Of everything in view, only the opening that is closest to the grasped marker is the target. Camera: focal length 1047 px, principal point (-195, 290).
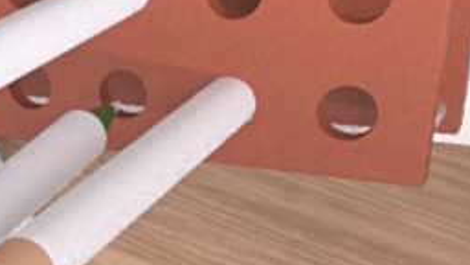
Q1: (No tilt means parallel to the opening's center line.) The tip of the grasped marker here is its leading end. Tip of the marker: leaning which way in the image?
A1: Left
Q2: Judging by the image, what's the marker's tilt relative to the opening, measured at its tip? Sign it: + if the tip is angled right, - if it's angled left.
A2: -2°
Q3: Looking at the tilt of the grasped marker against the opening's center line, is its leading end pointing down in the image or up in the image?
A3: up
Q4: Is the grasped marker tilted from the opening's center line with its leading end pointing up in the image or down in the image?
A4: up
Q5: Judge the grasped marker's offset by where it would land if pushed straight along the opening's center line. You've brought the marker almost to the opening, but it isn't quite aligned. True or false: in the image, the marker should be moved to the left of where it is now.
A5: True
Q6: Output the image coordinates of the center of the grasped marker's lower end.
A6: (118, 103)
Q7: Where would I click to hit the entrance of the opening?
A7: (122, 94)
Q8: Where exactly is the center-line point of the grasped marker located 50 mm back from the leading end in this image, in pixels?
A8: (21, 185)
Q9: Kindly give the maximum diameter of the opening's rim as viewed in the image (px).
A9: 50 px
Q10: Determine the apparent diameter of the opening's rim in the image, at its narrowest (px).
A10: 47 px
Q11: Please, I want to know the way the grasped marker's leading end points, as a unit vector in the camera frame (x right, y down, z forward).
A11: [0.59, -0.45, 0.67]
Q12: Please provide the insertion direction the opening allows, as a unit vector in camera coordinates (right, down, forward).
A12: [0.62, -0.41, 0.67]
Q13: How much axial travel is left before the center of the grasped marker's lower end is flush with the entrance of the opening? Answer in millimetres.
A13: 9.9 mm
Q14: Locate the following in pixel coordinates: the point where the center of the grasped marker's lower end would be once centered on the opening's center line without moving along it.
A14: (105, 106)
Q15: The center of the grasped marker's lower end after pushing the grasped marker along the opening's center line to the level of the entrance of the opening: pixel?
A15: (135, 92)
